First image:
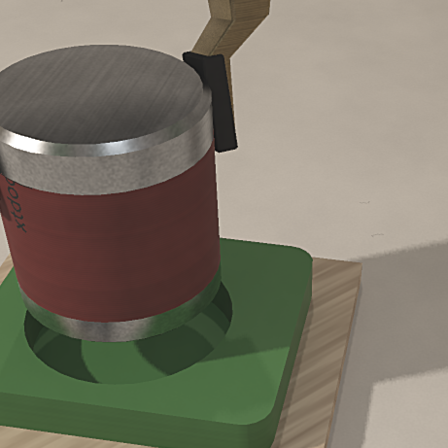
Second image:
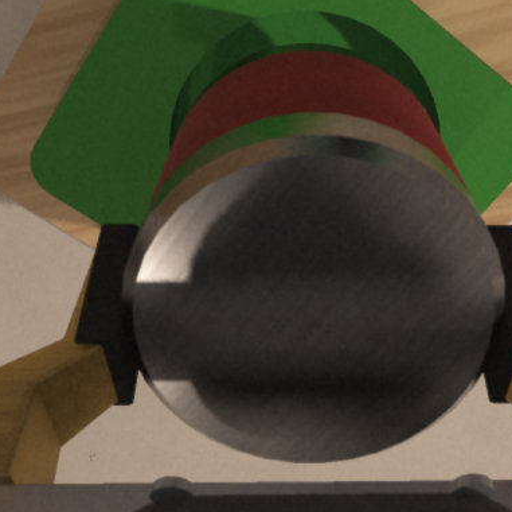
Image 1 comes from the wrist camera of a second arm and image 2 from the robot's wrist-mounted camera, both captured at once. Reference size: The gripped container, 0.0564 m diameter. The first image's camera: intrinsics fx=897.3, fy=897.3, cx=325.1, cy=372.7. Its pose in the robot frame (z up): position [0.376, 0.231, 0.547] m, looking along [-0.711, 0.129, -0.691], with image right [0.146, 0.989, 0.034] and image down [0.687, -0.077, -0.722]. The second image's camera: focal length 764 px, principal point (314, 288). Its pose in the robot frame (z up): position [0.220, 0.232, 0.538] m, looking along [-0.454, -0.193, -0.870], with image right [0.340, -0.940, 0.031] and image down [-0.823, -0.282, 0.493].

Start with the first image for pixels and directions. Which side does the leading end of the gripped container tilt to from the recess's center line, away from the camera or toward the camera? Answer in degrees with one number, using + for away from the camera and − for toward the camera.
0
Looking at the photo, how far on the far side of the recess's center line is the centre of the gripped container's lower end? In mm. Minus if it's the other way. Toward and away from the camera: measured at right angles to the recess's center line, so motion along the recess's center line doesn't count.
1.8
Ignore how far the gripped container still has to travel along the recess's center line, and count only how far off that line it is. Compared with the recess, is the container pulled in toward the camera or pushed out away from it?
Pushed out
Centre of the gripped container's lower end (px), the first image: (123, 282)
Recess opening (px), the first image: (129, 312)
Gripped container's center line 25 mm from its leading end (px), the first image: (112, 208)
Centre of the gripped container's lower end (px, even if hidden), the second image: (307, 177)
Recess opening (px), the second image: (305, 152)
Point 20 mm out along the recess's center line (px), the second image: (307, 186)
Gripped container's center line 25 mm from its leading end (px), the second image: (309, 227)
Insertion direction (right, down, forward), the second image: [-0.03, -0.49, 0.87]
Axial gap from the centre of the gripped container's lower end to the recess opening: 10.0 mm
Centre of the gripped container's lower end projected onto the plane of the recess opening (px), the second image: (306, 160)
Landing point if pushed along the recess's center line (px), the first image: (127, 309)
